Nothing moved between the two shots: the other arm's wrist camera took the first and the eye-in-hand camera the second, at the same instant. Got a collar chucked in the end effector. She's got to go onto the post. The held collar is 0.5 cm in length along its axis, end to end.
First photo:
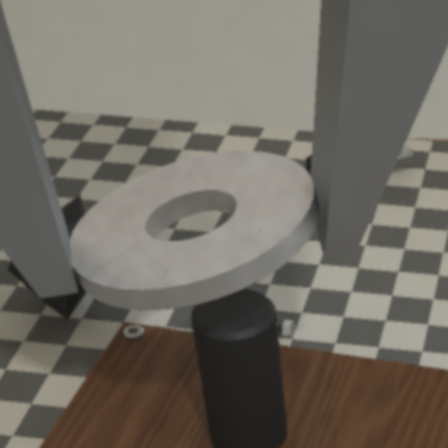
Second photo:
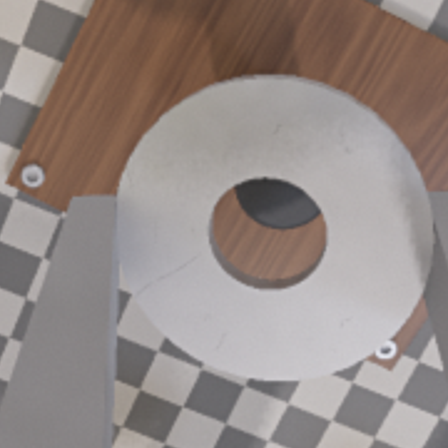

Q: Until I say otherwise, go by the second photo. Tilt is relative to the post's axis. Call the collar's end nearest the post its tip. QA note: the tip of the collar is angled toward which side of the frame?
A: Right
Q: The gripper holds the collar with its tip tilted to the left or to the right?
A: The tip is tilted to the right.
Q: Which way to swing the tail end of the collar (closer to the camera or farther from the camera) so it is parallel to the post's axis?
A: Farther
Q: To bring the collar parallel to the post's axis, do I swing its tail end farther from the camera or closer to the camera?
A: Farther
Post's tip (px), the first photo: [233, 309]
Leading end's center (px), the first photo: [198, 235]
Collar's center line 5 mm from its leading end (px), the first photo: [191, 216]
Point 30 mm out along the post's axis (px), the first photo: [218, 196]
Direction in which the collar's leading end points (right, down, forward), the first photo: [0.18, 0.73, 0.65]
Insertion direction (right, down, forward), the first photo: [-0.01, 0.73, 0.68]
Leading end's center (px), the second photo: [269, 225]
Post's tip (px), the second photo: [284, 186]
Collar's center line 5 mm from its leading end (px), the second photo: [267, 233]
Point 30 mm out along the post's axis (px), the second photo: [306, 245]
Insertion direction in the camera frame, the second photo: [0.07, -0.26, 0.96]
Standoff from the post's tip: 21.0 mm
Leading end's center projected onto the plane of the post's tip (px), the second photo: [258, 186]
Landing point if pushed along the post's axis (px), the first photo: [210, 312]
